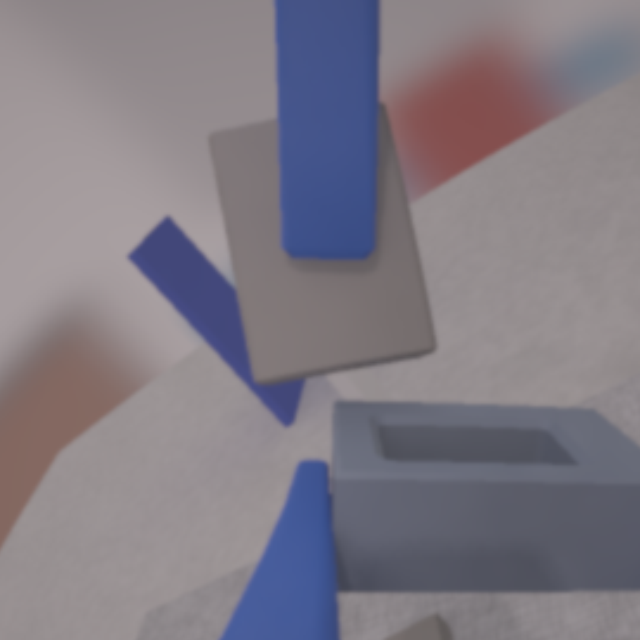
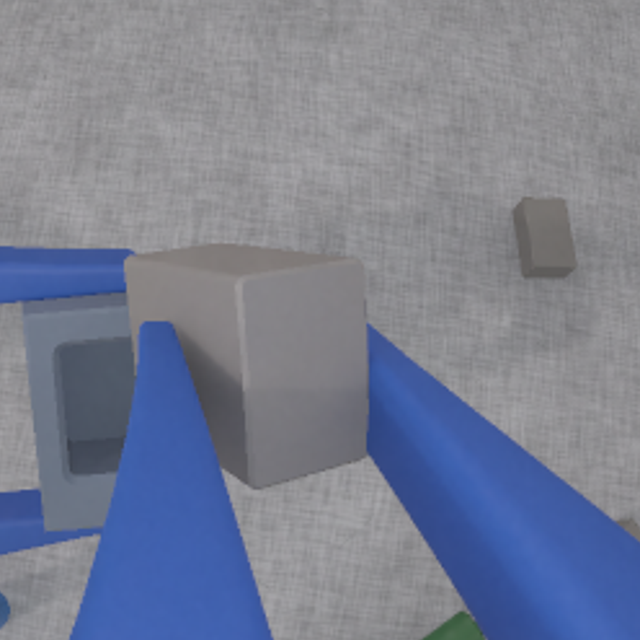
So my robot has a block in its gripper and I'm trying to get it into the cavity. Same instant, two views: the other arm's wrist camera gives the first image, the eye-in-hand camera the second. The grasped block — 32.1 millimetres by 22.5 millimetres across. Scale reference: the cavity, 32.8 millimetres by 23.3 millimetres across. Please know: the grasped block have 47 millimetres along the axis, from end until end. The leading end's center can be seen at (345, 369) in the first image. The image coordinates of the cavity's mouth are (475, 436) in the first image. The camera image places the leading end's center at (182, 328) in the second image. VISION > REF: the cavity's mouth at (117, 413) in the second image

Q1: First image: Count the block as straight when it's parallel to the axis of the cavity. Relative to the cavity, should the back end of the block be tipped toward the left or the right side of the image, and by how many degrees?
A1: Toward the right side, 12.8 degrees
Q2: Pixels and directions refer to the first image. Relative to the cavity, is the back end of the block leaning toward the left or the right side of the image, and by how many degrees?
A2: Toward the left side, 12.8 degrees
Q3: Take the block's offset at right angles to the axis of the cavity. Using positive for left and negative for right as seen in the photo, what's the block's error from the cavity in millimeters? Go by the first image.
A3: +24 mm
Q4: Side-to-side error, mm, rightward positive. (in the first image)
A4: -24 mm
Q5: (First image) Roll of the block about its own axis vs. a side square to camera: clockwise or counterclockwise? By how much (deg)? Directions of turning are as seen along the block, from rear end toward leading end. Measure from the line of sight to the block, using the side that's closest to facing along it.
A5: counterclockwise, 1.7°
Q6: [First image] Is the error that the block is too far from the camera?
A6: Yes
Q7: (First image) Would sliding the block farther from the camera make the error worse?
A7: Yes
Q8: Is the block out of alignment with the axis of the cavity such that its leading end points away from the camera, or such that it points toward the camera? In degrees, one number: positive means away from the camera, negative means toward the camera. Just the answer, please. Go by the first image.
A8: -12.9
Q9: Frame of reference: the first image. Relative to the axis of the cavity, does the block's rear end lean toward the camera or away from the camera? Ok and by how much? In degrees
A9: away, 12.9°
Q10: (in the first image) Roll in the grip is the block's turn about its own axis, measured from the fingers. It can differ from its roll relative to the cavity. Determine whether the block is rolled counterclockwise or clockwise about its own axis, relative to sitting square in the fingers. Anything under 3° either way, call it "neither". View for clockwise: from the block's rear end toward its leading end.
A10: counterclockwise
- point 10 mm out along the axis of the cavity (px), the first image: (480, 380)
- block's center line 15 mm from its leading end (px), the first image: (330, 290)
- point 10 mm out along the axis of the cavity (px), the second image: (122, 435)
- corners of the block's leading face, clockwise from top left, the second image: (125, 259), (222, 245), (234, 391), (142, 411)
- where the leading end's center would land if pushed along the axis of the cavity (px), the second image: (175, 313)
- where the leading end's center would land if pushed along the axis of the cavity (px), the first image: (344, 413)
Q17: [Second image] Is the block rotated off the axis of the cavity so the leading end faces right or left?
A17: left
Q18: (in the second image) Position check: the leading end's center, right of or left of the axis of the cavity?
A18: right
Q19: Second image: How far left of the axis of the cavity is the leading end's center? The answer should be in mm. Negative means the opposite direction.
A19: -19
